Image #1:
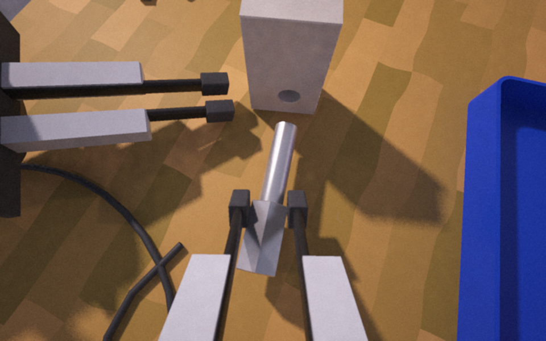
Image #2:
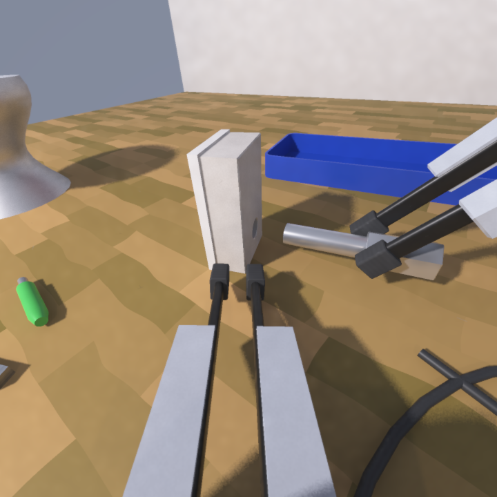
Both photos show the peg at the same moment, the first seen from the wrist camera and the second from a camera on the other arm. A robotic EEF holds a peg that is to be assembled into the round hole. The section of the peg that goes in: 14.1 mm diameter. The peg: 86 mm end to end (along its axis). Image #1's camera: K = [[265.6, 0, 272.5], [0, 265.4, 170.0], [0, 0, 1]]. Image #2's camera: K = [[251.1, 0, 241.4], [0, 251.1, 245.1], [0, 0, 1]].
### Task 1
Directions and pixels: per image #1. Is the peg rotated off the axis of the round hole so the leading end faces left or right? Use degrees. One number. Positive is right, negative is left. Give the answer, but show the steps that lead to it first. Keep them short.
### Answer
Leading end at (286, 127)
50 mm back along its center line: (270, 205)
If it were straight, that would be at (279, 207)
The difference has a component of 9.7 px left
At about 1.77 px/mm, that's 9.7 / 1.77 = 5.5 mm
Its back end leans asin(5.5 / 50) = 6° that way, so its leading end points right
Answer: 6

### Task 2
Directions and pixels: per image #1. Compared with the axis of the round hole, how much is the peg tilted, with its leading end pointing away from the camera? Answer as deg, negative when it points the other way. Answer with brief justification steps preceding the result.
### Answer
If it were straight, the peg would be seen about 63° from end-on
It's seen about 62° from end-on
Its back end leans 63 - 62 = 1° closer to the camera, so its leading end points farther from the camera
Answer: 1
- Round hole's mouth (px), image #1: (289, 97)
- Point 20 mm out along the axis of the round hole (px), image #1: (286, 125)
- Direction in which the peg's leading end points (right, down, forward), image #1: [0.20, -0.93, 0.31]
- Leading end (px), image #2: (285, 233)
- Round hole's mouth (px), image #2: (255, 228)
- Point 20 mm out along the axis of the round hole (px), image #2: (283, 232)
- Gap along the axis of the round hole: 21.5 mm
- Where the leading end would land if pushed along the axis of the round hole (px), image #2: (255, 229)
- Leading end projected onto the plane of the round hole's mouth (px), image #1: (289, 97)

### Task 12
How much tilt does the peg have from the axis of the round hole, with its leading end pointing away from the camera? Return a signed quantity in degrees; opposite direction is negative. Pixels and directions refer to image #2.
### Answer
6

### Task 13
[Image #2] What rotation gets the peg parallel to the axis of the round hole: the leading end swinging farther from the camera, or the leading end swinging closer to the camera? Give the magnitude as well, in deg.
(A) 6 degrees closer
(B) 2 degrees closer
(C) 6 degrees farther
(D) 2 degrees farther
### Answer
A
